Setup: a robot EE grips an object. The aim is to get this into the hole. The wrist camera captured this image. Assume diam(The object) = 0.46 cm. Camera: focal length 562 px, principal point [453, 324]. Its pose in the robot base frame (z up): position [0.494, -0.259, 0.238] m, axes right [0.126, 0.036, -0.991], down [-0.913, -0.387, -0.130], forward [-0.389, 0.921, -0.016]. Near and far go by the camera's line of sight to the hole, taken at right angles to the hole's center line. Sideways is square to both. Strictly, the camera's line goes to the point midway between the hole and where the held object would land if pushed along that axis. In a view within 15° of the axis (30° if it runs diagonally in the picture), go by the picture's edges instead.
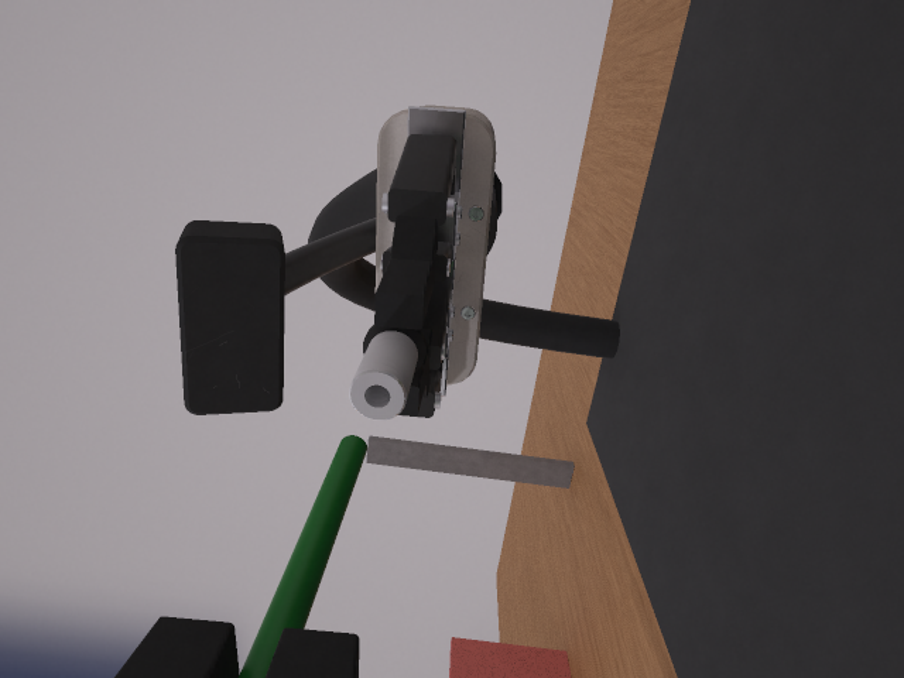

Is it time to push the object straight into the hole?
No. Shift the object 0.8 mm right and 2.0 mm towards the camera. Then slide it straight in.
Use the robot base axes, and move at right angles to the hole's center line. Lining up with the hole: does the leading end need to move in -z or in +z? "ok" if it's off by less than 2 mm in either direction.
ok
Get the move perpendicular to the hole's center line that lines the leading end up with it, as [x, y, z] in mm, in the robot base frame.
[1.8, 0.0, -1.3]
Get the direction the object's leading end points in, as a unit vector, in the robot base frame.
[0.02, 1.00, -0.04]
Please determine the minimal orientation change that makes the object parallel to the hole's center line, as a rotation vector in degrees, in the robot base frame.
[1, 0, 1]
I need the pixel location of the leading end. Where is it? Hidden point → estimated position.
[354, 444]
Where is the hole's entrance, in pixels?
[377, 396]
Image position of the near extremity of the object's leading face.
[357, 436]
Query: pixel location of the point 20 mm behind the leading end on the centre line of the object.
[318, 536]
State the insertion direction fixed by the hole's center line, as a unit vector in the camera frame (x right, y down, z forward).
[0.06, -0.38, 0.92]
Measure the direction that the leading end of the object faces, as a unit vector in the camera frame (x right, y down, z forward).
[0.08, -0.40, 0.91]
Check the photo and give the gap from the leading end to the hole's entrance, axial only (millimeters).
13.1
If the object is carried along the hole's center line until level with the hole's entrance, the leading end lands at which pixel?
[369, 403]
